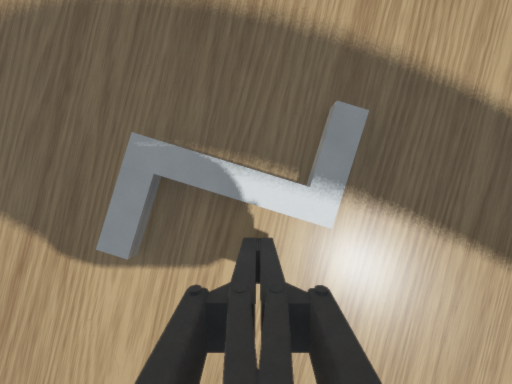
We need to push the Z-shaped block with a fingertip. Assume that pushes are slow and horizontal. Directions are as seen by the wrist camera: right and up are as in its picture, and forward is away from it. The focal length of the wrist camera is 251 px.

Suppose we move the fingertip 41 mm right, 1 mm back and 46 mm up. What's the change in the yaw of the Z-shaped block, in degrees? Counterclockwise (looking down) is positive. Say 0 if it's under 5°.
23

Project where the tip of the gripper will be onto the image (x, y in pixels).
(329, 172)
